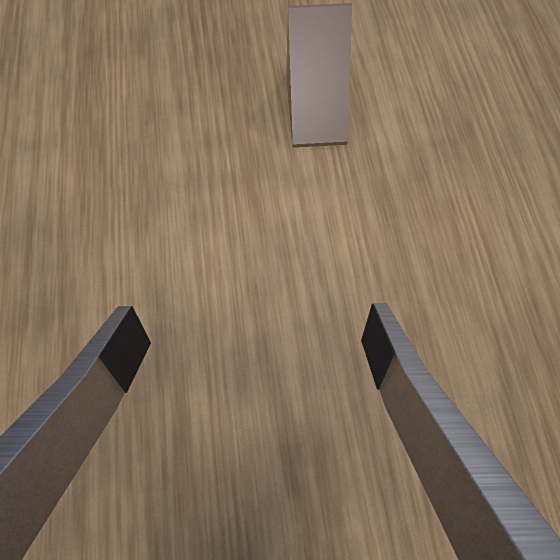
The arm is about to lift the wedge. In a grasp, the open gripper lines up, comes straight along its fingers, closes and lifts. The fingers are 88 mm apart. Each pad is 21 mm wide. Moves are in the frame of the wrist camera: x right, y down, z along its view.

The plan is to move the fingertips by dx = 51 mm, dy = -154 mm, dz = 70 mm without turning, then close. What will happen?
It's held firmly, and lifts cleanly.

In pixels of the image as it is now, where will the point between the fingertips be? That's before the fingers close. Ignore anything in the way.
(341, 77)
